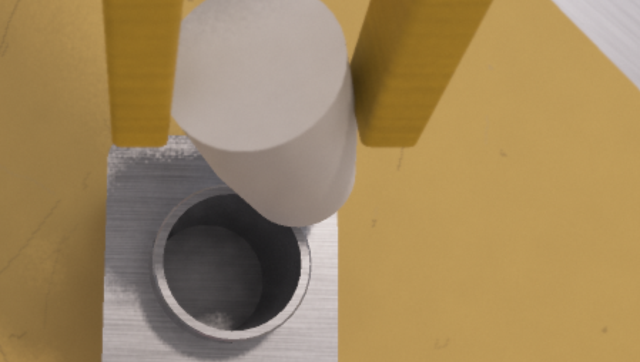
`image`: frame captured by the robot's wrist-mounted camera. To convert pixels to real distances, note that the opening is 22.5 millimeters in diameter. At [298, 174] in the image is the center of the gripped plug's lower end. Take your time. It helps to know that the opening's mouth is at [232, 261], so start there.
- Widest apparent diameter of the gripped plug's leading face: 112 px
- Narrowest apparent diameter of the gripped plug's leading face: 101 px
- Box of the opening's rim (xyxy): [163, 194, 300, 330]
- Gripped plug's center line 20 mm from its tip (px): [277, 127]
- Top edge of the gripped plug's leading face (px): [298, 124]
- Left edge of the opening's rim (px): [163, 262]
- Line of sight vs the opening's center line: 9°
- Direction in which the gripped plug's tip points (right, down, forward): [0.36, 0.32, 0.88]
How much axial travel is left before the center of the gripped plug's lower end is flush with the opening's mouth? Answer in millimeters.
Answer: Can't tell exactly when looking along the axis: roughly 0 to 8 mm. A side view would settle it.
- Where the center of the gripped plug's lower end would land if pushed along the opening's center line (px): [294, 178]
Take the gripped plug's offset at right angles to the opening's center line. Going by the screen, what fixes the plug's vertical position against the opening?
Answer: Bring it lower
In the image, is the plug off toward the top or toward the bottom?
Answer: Top
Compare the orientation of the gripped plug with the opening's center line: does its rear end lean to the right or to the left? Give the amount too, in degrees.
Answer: 18° left
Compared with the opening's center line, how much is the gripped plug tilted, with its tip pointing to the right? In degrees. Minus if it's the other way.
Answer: 18
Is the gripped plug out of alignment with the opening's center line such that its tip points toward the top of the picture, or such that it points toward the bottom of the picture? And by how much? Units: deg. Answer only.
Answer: 11° down
